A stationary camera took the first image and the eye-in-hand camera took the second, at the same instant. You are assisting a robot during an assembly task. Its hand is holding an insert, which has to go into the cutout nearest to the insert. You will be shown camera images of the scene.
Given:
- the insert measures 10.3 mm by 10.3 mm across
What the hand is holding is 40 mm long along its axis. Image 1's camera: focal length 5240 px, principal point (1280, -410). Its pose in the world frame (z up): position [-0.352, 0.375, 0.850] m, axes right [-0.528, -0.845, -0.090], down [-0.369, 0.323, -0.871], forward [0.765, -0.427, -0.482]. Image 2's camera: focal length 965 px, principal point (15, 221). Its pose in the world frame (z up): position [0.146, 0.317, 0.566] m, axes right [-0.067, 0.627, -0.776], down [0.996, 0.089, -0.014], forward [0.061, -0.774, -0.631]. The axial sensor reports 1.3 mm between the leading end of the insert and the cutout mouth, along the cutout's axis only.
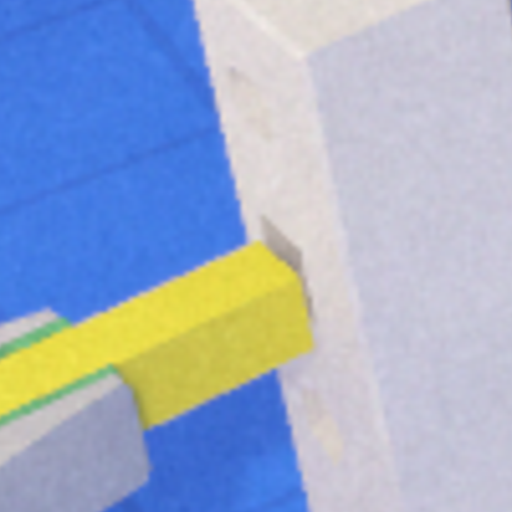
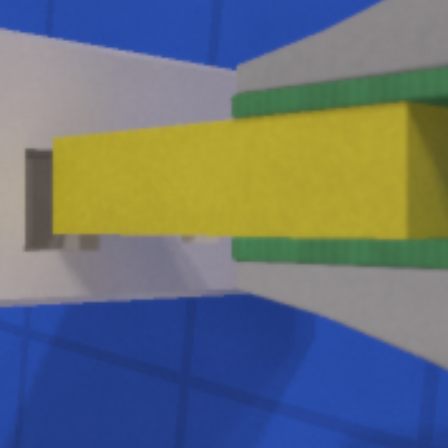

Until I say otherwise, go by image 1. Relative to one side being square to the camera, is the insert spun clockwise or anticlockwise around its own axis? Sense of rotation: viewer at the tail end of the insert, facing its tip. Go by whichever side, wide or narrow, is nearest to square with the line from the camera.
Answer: clockwise
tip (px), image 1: (286, 294)
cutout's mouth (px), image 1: (286, 266)
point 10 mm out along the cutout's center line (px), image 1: (210, 302)
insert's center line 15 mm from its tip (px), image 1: (171, 348)
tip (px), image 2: (88, 186)
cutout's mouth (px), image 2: (63, 201)
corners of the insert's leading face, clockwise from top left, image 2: (53, 137), (120, 142), (120, 232), (53, 233)
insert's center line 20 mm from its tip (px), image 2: (233, 180)
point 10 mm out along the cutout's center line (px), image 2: (128, 199)
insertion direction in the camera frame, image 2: [-0.63, 0.00, 0.78]
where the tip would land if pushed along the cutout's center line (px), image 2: (79, 187)
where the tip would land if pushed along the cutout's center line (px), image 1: (297, 289)
